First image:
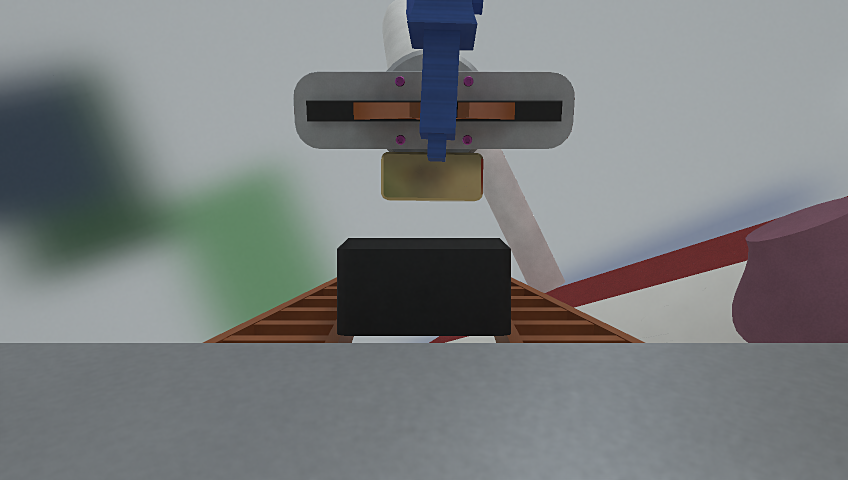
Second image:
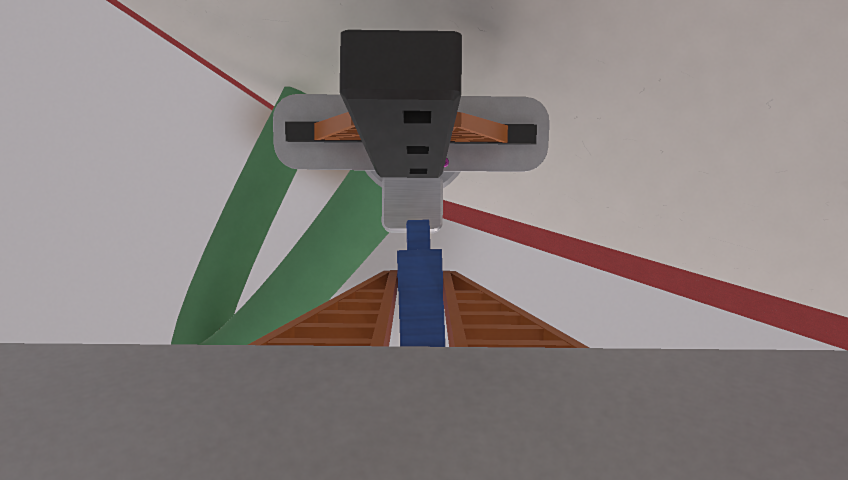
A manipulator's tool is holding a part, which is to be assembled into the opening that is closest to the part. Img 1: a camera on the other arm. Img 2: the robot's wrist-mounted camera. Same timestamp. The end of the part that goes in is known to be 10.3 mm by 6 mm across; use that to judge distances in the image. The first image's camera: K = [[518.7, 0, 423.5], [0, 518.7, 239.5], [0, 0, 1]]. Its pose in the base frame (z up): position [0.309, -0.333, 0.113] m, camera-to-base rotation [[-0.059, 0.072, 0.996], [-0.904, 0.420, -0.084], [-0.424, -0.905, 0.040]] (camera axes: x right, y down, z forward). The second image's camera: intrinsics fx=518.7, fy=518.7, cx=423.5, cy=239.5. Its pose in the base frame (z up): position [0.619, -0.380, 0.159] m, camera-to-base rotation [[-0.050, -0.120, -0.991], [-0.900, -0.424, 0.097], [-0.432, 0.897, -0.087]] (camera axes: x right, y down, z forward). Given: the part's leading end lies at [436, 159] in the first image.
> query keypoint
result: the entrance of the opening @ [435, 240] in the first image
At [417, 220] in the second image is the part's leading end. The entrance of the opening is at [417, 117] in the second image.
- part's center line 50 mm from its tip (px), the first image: [443, 9]
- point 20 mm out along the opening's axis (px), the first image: [435, 182]
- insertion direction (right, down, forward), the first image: [0.00, 1.00, -0.01]
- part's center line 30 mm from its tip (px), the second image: [421, 331]
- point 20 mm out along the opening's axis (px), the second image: [416, 192]
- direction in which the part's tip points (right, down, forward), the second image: [-0.04, -1.00, 0.01]
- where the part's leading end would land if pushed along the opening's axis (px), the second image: [418, 122]
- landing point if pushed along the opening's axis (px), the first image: [436, 240]

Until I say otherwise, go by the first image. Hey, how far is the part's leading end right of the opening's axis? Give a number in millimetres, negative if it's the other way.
0.4

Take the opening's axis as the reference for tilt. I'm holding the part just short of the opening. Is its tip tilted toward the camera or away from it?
Away from the camera.

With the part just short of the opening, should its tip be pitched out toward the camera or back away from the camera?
Out toward the camera

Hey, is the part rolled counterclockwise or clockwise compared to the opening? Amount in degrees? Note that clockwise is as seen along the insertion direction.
clockwise, 2 deg

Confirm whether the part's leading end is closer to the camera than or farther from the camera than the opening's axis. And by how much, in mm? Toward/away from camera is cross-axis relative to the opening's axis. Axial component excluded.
closer, 4.5 mm
